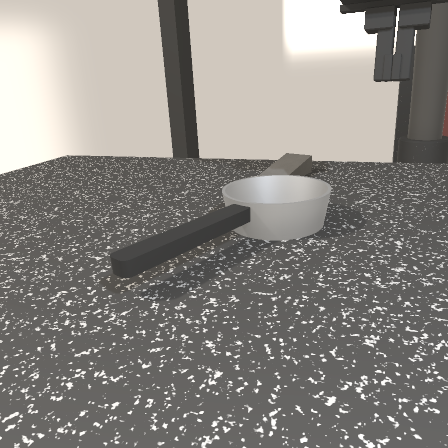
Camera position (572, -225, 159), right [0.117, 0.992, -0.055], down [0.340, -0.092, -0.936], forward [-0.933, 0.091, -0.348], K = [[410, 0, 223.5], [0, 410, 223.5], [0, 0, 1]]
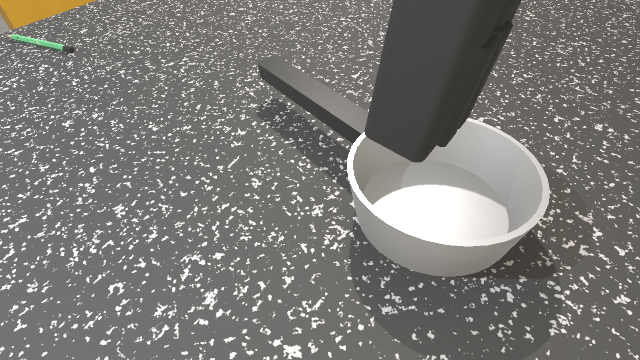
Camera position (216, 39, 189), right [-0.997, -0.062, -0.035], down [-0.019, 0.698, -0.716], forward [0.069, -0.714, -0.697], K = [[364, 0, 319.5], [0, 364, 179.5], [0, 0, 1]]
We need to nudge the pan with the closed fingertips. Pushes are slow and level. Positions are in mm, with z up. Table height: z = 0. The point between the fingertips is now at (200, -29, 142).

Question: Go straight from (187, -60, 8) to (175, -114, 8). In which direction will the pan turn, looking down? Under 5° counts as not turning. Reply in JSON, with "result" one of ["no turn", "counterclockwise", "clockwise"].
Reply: {"result": "no turn"}
